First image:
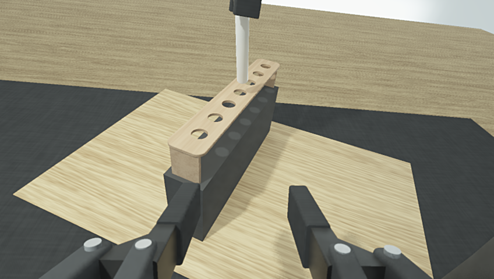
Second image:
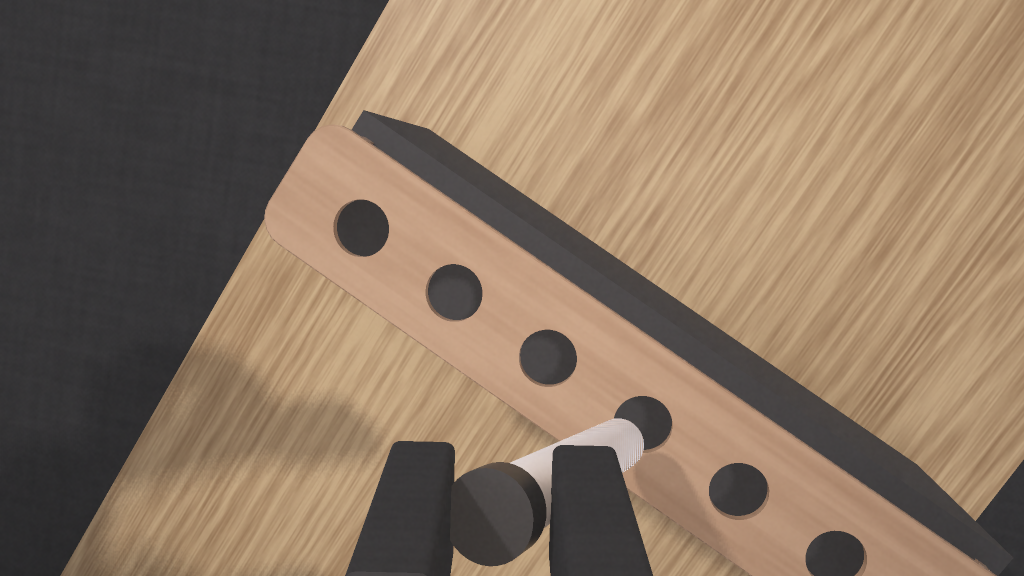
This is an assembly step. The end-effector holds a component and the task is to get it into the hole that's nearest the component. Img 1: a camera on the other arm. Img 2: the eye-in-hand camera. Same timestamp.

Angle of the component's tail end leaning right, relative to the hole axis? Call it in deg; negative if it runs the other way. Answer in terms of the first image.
-5.0
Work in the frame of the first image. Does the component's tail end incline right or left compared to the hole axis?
left
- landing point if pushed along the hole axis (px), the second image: (620, 423)
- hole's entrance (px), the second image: (642, 424)
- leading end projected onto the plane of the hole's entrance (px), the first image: (241, 94)
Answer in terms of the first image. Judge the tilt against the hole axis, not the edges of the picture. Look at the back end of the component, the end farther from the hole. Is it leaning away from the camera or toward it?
Toward it
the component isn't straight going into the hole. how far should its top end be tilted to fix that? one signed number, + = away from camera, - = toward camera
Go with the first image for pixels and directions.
+14.3°
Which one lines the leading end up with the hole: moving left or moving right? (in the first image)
left
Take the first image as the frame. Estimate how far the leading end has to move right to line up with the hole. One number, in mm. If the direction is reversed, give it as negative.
-1.2
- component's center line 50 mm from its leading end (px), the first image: (242, 34)
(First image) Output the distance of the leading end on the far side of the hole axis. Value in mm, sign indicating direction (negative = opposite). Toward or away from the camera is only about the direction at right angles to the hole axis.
-5.1
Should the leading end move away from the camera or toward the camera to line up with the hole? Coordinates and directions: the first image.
away
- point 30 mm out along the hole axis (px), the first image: (242, 65)
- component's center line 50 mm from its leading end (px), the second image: (551, 481)
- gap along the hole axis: 16.3 mm
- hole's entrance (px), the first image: (240, 92)
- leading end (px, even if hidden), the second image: (619, 443)
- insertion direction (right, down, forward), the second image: [0.13, -0.11, 0.98]
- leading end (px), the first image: (242, 80)
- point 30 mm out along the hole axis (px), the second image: (644, 463)
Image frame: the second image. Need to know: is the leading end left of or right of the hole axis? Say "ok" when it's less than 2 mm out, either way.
left
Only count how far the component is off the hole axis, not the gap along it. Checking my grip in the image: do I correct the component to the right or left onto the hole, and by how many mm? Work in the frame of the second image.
Right, 5.2 mm
